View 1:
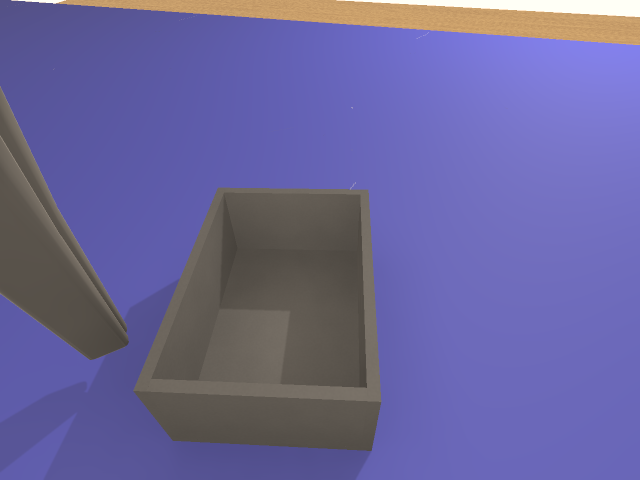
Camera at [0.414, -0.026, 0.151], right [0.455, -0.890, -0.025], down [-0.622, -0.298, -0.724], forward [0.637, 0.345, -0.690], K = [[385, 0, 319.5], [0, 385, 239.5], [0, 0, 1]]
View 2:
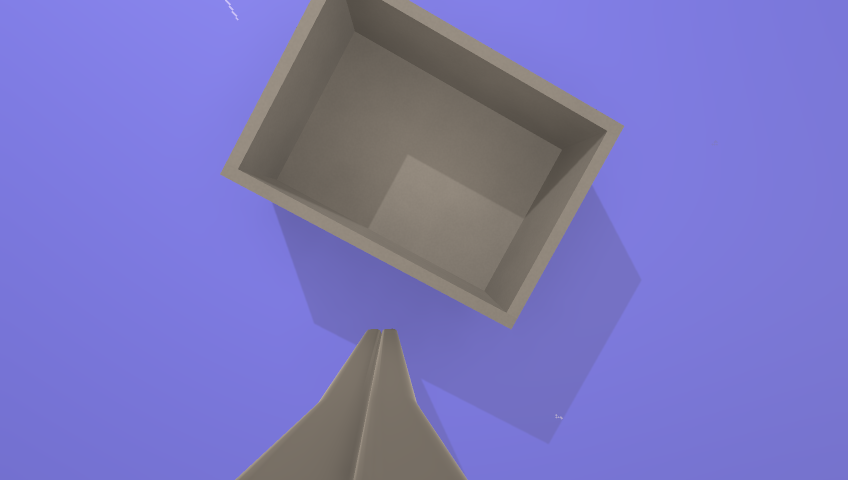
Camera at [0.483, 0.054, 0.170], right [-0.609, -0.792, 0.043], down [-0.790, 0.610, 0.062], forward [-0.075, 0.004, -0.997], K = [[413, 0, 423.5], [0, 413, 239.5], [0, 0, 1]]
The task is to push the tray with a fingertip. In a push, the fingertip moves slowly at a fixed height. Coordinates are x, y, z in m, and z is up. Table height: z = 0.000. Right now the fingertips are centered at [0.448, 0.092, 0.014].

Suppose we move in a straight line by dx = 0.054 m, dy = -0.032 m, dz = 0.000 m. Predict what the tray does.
It slides, and turns clockwise by about 20° (seen from above).

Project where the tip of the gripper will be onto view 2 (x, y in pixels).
[361, 181]

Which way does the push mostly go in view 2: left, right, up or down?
up

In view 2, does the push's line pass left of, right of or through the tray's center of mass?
Left of it

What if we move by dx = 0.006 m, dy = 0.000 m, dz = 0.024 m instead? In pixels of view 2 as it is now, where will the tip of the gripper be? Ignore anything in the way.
[366, 357]
